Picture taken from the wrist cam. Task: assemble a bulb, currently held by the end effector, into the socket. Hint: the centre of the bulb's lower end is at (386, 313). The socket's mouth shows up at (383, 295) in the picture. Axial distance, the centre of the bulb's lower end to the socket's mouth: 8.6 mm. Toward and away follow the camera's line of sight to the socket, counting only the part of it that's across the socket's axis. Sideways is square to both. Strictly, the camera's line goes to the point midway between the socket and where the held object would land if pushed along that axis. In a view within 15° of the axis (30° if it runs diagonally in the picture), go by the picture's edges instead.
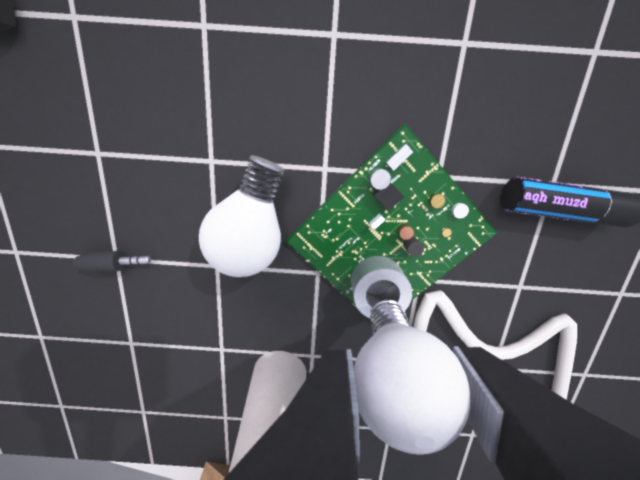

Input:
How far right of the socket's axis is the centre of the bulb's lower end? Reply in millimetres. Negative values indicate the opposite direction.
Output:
-1.2
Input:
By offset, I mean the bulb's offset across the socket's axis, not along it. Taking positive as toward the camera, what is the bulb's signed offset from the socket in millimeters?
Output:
-3.1 mm
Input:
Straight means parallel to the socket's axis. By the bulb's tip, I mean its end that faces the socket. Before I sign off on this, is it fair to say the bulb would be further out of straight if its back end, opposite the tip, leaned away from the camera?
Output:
Yes
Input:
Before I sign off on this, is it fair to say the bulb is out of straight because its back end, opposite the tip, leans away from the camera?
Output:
Yes
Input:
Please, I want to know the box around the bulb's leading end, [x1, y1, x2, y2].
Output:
[369, 299, 403, 327]
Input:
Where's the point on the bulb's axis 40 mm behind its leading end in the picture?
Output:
(414, 409)
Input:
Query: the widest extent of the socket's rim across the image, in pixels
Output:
35 px
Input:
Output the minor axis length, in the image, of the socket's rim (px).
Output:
30 px
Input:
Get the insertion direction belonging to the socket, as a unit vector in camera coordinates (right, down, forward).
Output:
[0.02, -0.31, 0.95]
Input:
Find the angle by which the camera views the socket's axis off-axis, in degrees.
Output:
31°
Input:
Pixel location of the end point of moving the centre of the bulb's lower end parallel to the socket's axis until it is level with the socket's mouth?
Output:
(382, 302)
